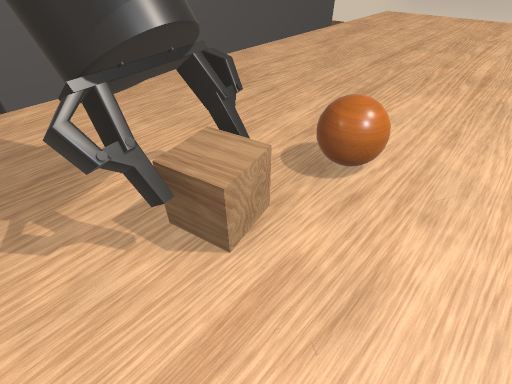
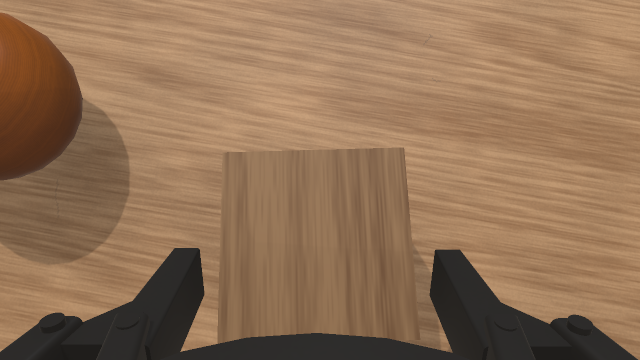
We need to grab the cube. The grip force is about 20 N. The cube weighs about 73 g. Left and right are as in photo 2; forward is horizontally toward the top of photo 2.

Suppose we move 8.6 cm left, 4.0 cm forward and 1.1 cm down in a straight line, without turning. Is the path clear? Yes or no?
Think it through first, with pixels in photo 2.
Path of the gripper's tip: (317, 272) to (61, 150)
Height above the table: 3.5 cm to 2.4 cm
After 0.9 cm, a finger hits the cube at (419, 338).
Answer: No
